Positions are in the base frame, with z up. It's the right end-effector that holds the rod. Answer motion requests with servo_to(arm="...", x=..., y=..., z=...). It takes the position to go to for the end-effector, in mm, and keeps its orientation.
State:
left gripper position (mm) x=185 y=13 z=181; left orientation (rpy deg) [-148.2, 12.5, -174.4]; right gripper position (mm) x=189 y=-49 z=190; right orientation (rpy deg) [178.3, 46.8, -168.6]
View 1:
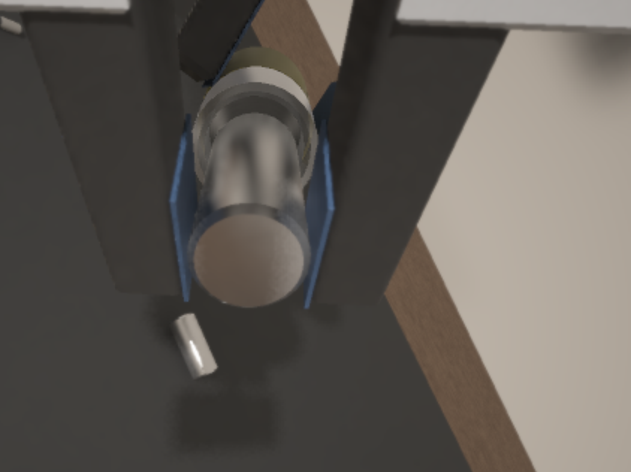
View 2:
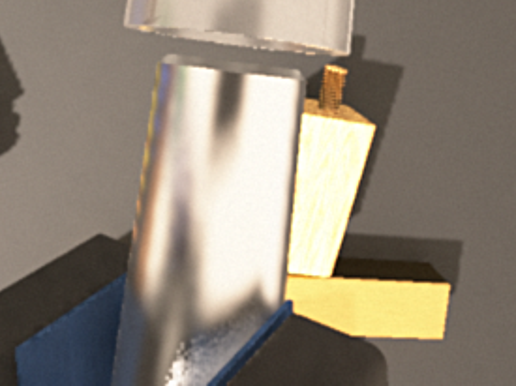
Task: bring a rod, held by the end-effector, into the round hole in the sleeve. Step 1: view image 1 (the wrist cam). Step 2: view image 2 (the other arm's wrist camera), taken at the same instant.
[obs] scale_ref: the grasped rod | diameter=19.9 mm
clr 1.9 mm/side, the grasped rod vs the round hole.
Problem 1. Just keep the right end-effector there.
servo_to(arm="right", x=189, y=-49, z=190)
